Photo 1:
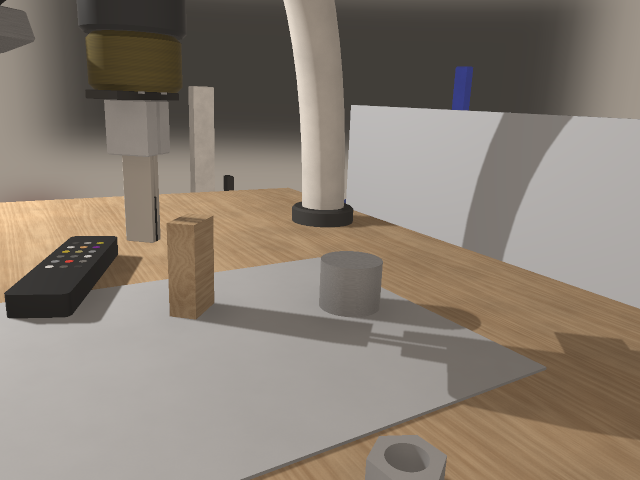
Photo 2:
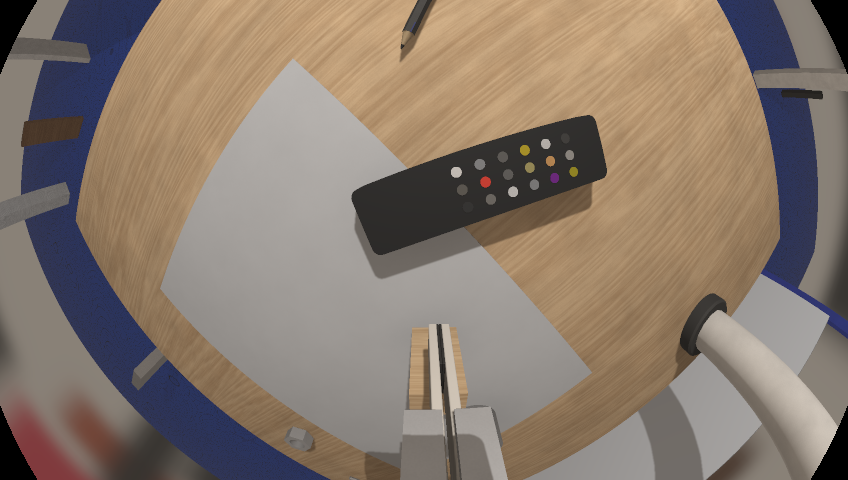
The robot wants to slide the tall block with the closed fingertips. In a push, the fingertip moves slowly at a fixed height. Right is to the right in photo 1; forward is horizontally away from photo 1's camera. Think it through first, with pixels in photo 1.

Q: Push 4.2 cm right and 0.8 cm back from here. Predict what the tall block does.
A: Center of mass: [191, 265]
Path: [143, 240] to [193, 244]
The push is 5.5 cm up, and the edge of the base is 1.1 cm past the center of mass.
Tipping takes table friction over about 0.2, and most tables have more.
Answer: It starts to tip over.
